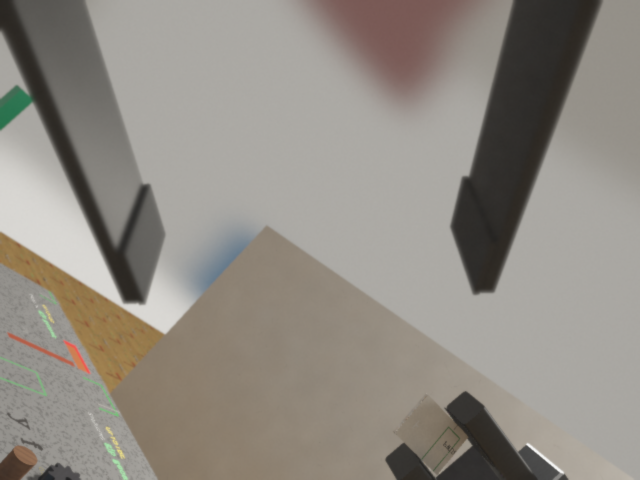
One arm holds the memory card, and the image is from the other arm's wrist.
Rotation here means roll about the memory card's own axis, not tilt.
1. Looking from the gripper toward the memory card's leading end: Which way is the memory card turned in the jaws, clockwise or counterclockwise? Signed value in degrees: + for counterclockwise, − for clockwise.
-6.5
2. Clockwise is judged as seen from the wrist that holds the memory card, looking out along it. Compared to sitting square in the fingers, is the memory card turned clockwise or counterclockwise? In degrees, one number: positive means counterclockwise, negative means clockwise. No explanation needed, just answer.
-6.5
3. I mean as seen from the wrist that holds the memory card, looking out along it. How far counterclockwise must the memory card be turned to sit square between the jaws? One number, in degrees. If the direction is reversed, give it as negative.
6.5
